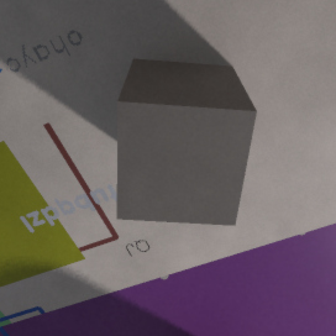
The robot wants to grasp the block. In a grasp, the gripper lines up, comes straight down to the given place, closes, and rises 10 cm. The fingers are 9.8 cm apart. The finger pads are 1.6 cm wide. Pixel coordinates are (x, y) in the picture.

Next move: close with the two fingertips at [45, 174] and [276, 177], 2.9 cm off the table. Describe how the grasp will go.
It's held firmly, and lifts cleanly.
